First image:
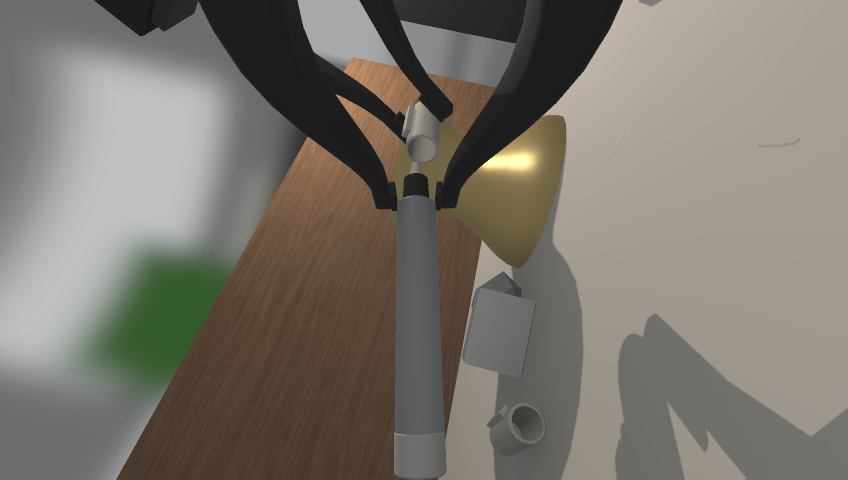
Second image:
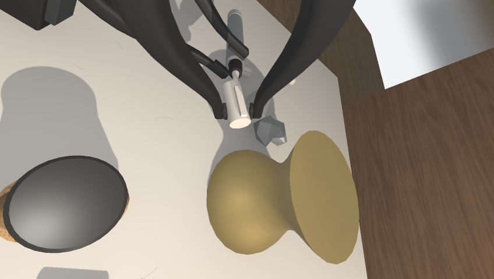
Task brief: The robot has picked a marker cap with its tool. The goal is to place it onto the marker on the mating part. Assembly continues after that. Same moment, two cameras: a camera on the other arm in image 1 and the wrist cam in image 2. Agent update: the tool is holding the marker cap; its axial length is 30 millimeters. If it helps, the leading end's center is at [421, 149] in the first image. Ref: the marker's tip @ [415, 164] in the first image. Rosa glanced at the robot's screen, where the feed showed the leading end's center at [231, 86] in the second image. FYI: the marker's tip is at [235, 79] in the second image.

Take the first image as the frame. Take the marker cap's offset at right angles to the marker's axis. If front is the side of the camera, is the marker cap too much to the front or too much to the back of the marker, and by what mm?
Too much to the front, 1.2 mm.
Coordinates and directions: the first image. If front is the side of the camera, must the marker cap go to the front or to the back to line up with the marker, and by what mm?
To the back, 1.2 mm.
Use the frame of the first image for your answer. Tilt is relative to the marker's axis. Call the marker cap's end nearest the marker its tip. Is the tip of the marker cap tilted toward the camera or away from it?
toward
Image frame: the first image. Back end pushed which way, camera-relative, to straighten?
Toward the camera.
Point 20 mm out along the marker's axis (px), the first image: [415, 126]
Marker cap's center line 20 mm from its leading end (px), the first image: [425, 125]
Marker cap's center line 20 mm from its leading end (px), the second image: [237, 110]
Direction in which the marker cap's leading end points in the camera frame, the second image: [-0.21, -0.91, 0.35]
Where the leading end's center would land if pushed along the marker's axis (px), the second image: [231, 81]
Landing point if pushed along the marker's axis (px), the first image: [422, 162]
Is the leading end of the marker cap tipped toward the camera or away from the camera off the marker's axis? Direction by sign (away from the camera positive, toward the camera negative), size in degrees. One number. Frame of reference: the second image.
-17
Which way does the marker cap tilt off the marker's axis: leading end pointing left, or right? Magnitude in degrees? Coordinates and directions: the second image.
11° left
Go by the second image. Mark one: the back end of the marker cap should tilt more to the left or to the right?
left
